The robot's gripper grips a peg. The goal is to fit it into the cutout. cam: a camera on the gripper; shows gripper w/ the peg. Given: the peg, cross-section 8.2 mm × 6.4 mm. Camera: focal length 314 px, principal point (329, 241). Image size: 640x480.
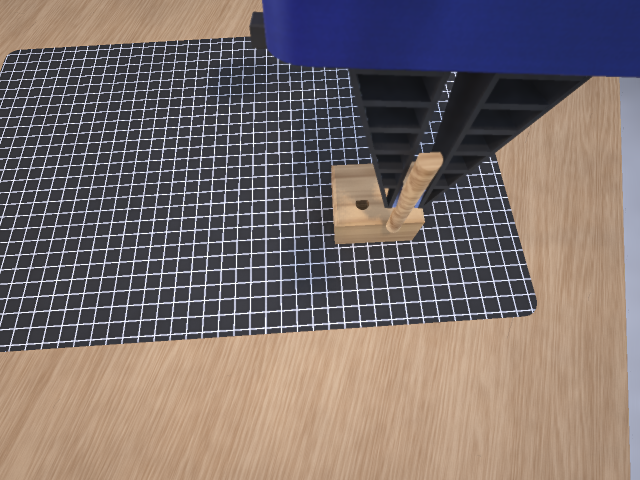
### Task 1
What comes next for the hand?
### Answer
Swing the peg's top 7° farther from the camera, pivoting on its bottom. Shift the peg 22 mm left and 10 mm farther from the camera. Then slide it straight in.
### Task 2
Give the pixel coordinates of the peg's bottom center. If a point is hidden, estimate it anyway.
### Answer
(393, 226)
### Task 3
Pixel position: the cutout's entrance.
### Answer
(362, 203)
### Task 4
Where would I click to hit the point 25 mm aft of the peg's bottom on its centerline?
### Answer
(400, 213)
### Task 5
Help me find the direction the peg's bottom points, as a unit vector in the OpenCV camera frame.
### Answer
[0.05, 0.22, 0.97]
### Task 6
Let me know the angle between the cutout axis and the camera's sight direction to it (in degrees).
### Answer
27
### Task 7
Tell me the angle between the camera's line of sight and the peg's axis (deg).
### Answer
17
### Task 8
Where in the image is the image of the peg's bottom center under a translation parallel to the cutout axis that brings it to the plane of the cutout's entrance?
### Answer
(392, 228)
